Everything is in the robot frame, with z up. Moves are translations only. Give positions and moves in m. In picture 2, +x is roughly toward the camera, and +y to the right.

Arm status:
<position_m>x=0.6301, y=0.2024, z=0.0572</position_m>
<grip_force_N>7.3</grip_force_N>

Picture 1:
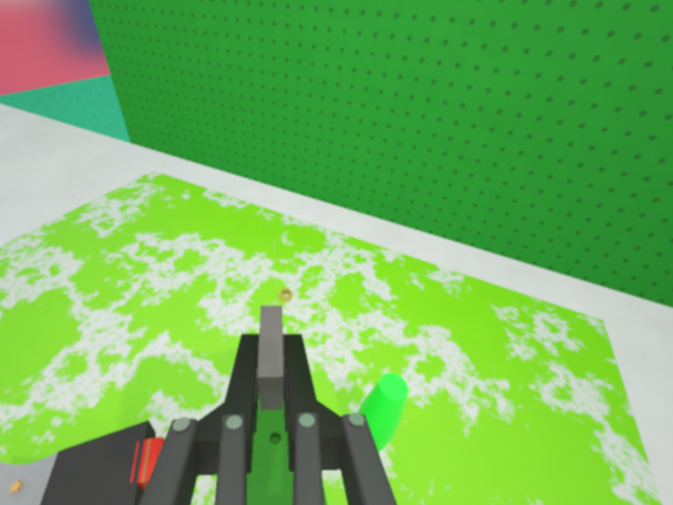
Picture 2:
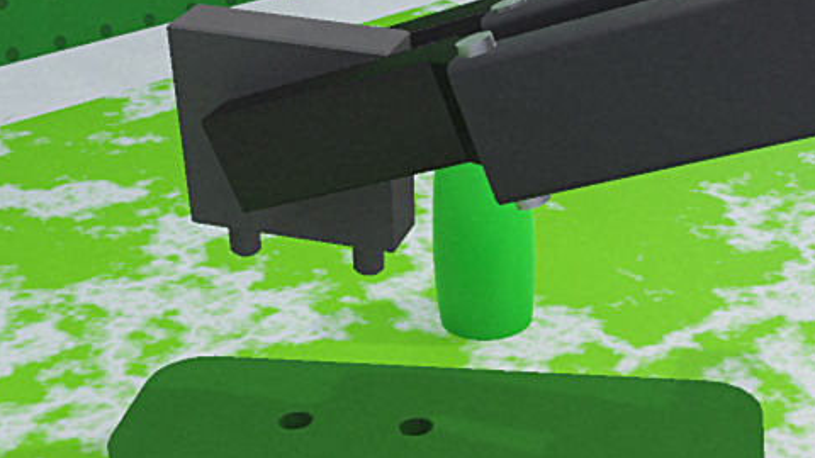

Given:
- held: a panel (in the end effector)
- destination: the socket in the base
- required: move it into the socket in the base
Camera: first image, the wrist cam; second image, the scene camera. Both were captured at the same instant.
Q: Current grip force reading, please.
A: 7.3 N
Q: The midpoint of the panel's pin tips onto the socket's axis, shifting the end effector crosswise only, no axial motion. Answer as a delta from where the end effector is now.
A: x=0.0011, y=0.0050, z=0.0000
